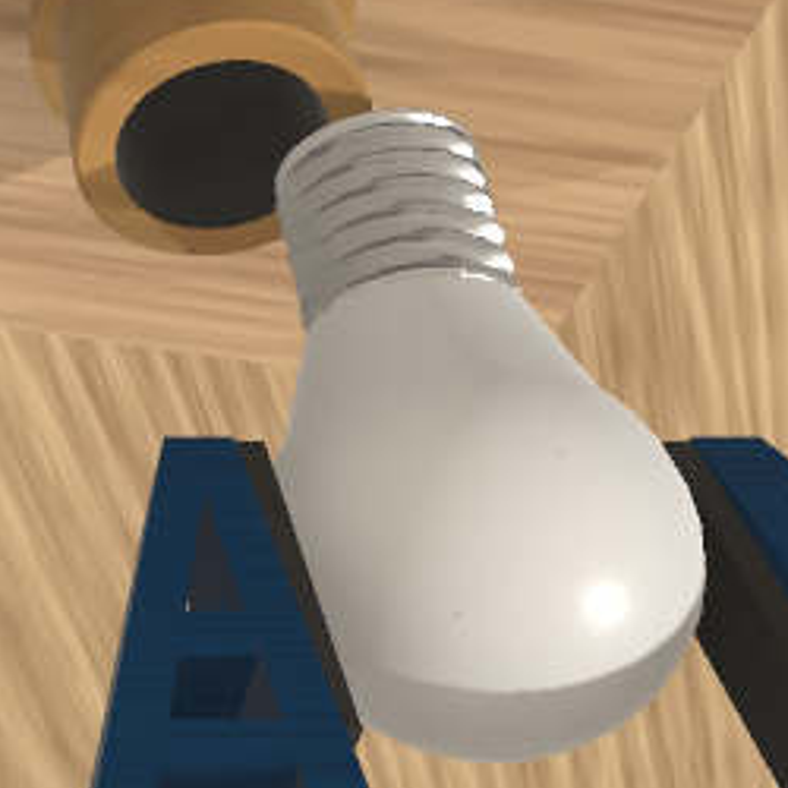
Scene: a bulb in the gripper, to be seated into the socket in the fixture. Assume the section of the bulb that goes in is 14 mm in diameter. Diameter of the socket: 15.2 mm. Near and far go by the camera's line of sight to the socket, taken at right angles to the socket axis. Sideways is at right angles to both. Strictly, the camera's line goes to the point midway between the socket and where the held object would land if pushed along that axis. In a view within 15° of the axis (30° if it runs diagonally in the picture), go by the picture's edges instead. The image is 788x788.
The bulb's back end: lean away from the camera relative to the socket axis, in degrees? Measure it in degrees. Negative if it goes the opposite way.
+15
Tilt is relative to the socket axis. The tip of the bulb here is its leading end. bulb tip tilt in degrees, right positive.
5
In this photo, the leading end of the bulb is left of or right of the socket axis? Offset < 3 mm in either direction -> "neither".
Right
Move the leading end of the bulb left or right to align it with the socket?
Left
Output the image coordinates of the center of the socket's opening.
x=221, y=148
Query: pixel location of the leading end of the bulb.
x=372, y=165
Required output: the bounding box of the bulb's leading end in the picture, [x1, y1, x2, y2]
[274, 105, 473, 221]
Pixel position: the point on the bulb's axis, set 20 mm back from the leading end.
x=434, y=413
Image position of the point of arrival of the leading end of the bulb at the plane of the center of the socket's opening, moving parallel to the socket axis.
x=366, y=150
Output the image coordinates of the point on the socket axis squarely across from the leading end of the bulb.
x=225, y=163
